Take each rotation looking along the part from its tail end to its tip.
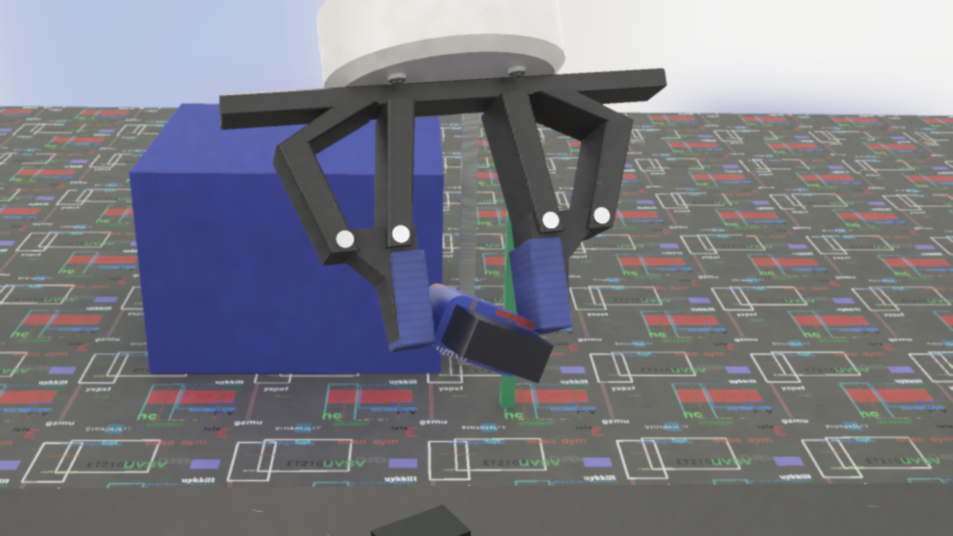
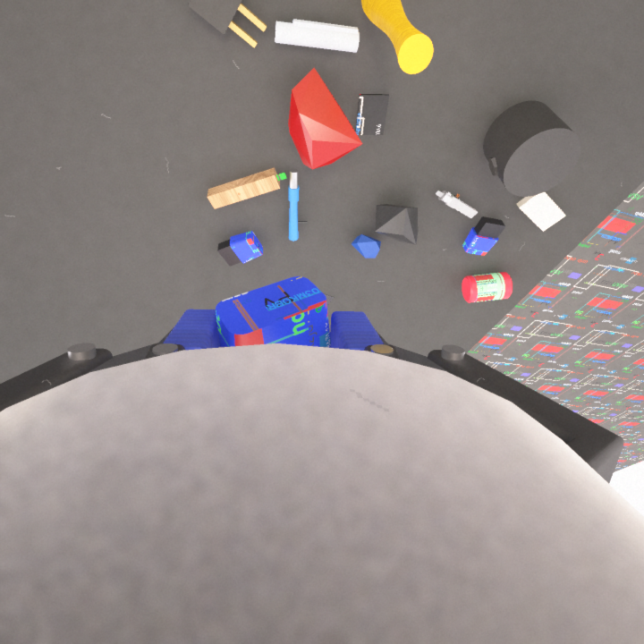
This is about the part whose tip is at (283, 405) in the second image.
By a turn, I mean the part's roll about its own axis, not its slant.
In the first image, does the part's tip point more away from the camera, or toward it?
toward
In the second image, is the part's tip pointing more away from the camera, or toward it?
away
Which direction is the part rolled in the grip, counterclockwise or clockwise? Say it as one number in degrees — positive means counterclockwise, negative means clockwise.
26
